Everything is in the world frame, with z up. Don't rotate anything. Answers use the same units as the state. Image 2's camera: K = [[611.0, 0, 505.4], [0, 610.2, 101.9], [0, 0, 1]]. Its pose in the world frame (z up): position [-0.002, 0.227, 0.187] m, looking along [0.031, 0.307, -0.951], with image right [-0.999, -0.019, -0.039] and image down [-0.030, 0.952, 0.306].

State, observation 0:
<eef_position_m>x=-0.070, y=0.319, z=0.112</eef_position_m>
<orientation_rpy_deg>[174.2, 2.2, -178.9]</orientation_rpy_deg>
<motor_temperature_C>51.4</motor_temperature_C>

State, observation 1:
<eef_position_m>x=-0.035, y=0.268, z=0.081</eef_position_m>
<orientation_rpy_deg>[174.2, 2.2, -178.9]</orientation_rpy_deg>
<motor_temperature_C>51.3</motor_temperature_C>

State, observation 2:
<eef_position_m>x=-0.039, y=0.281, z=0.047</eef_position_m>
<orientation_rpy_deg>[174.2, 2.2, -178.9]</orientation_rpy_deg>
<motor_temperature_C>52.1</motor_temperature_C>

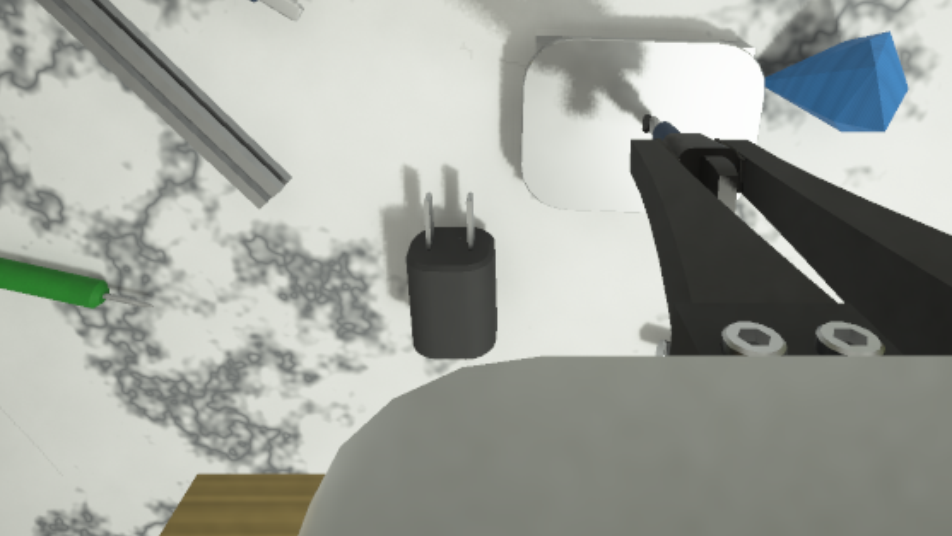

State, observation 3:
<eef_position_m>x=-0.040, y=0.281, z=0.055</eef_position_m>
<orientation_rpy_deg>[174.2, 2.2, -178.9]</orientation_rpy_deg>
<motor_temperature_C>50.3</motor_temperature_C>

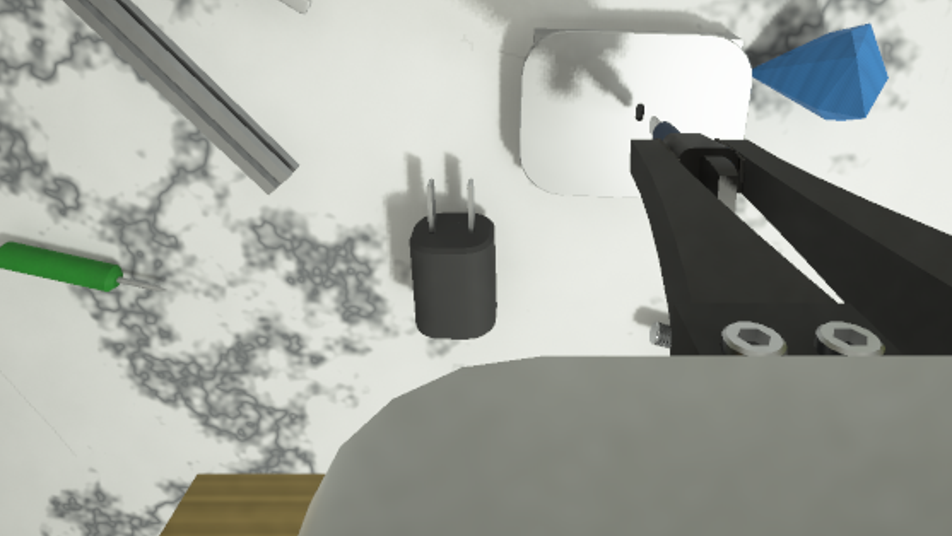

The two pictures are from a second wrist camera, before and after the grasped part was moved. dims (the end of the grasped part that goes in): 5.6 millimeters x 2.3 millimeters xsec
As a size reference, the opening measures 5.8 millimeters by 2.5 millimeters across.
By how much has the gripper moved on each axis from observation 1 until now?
x=-0.005, y=0.013, z=-0.026
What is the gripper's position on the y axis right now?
0.281
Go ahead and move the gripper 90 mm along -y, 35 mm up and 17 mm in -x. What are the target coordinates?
x=-0.057, y=0.191, z=0.090
